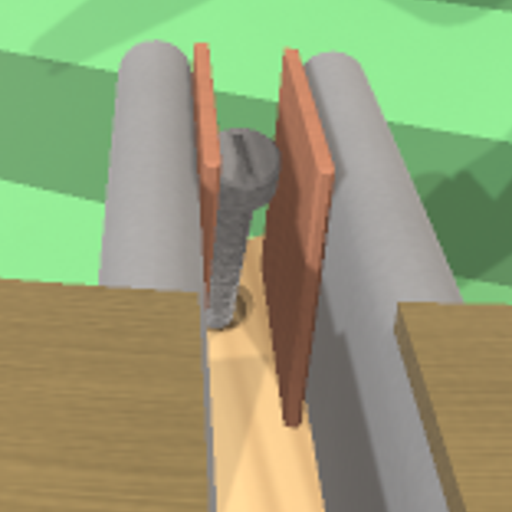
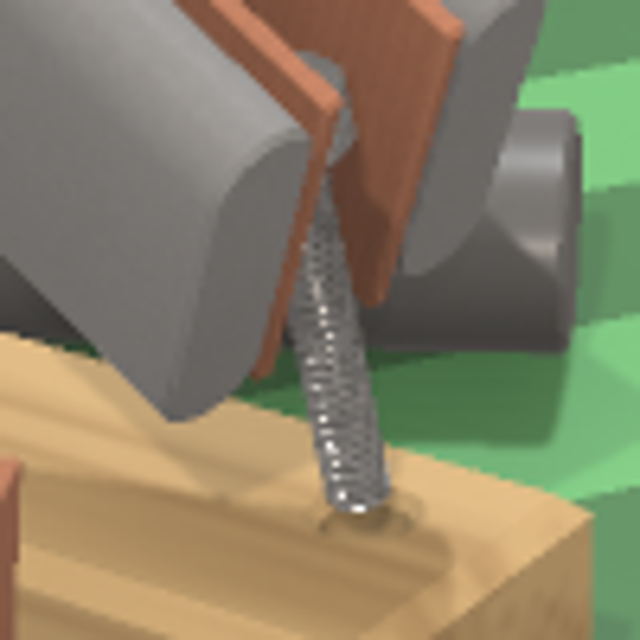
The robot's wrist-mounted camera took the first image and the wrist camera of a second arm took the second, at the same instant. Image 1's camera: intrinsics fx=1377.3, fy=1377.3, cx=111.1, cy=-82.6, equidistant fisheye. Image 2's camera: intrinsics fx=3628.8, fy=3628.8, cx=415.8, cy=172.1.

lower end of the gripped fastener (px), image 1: (215, 314)
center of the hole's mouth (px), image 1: (221, 306)
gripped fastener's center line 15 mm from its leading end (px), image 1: (229, 234)
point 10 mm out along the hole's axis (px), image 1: (213, 254)
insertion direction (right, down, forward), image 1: [0.15, 0.76, 0.63]
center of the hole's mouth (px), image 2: (365, 513)
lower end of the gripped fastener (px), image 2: (358, 494)
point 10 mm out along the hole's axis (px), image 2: (361, 357)
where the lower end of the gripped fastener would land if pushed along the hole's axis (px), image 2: (359, 501)
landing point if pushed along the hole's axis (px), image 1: (215, 316)
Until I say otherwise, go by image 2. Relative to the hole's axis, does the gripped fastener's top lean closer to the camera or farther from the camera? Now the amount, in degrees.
7° closer
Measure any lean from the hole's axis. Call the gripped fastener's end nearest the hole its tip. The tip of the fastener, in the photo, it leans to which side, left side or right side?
right
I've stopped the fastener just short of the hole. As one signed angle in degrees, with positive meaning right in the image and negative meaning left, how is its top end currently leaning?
-8°
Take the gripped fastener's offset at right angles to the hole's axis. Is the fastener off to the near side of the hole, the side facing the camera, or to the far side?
far
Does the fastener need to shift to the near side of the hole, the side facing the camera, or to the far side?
near
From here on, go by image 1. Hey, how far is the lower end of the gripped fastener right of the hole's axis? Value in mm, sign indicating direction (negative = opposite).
-1
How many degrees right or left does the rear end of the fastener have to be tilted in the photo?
11° left.
